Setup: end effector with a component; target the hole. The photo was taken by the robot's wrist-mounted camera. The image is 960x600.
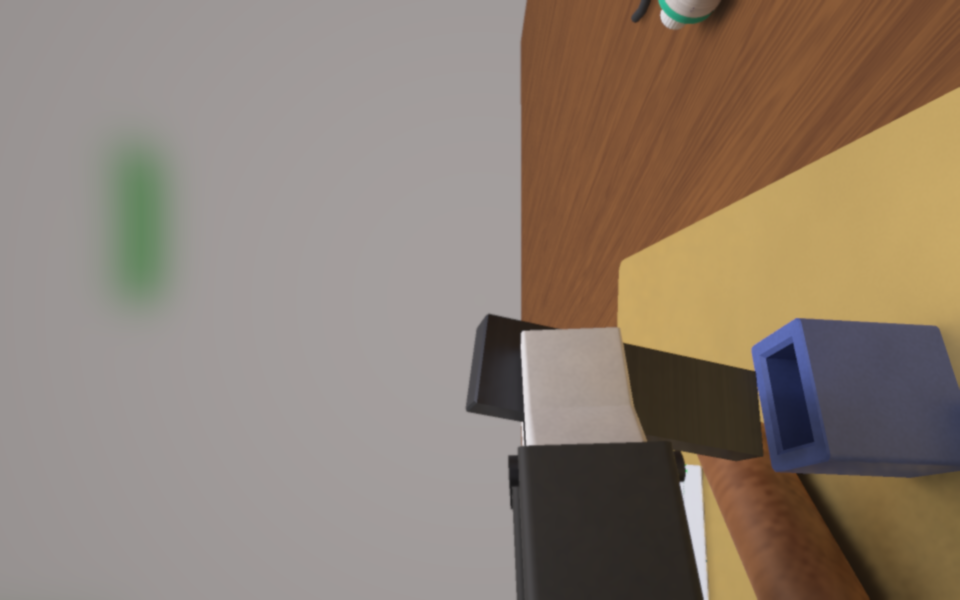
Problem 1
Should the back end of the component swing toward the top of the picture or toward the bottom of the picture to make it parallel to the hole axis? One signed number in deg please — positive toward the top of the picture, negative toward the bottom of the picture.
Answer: -8
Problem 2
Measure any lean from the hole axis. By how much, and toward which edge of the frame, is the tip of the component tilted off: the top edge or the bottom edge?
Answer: 8° toward the bottom edge
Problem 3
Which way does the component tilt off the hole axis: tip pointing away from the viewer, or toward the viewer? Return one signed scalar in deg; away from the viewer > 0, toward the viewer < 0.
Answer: +9
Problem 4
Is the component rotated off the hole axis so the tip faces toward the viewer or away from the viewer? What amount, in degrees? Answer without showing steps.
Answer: Away, 9 deg
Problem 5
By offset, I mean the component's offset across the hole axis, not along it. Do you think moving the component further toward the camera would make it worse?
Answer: Yes
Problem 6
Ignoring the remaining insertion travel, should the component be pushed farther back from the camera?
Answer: Yes.
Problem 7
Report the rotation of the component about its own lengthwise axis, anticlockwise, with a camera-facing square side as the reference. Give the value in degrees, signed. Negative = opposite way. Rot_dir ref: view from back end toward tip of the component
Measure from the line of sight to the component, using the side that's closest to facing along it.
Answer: +19
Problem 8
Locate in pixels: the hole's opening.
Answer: (784, 396)
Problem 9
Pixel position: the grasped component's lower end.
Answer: (747, 416)
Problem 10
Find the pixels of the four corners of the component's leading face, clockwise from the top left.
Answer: (733, 382), (756, 374), (763, 454), (739, 459)
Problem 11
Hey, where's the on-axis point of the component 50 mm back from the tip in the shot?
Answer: (535, 374)
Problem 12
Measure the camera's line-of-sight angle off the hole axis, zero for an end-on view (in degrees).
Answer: 59 deg
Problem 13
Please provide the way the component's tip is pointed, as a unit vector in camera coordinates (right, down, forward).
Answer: [0.96, 0.21, 0.17]
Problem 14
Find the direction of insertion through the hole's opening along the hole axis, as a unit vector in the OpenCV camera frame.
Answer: [1.00, 0.05, 0.04]
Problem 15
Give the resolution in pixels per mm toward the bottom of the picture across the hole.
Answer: 4.5
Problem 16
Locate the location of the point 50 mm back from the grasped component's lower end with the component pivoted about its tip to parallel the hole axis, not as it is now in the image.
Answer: (524, 406)
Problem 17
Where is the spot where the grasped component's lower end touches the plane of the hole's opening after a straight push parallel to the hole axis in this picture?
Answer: (788, 418)
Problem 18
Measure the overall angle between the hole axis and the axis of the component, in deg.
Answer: 12 deg
